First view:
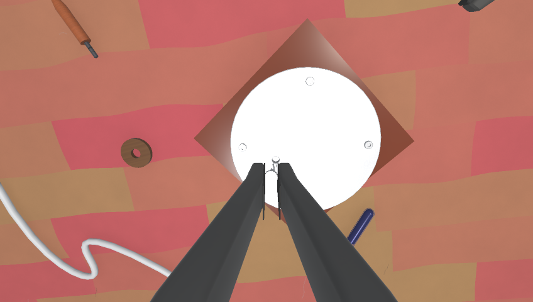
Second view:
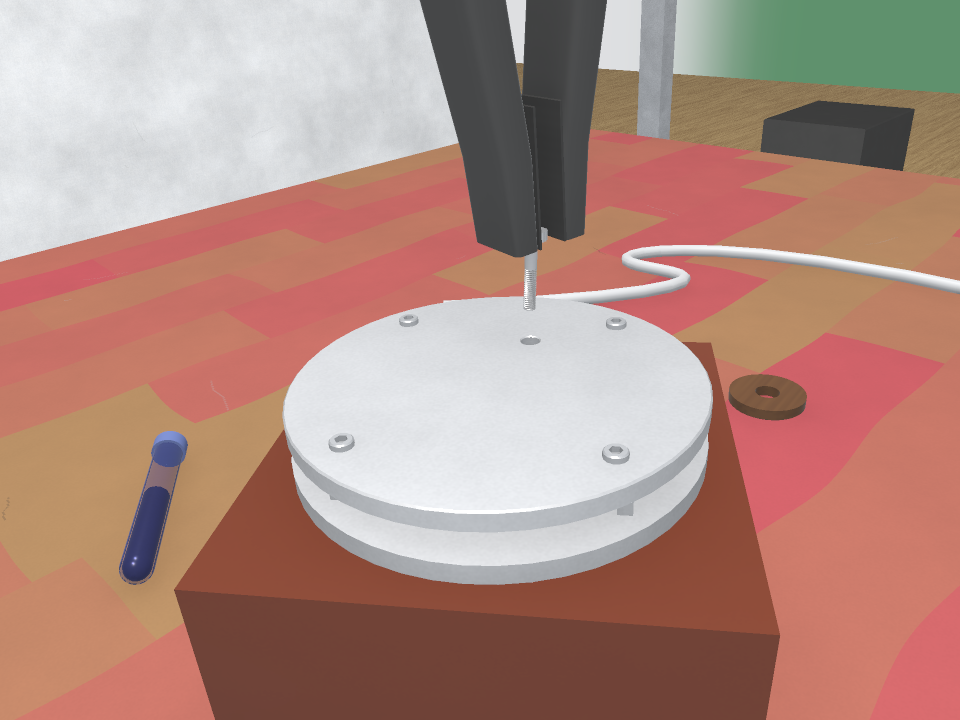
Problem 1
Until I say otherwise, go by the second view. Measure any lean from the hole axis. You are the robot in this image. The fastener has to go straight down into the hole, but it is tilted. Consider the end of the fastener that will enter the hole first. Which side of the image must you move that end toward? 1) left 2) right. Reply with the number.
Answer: 2

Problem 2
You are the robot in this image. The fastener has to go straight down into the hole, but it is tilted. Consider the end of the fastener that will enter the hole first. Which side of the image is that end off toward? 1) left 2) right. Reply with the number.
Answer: 1

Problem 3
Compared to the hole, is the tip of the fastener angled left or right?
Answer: Left.

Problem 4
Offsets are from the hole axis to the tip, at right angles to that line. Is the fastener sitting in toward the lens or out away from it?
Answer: out

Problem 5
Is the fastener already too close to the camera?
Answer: No
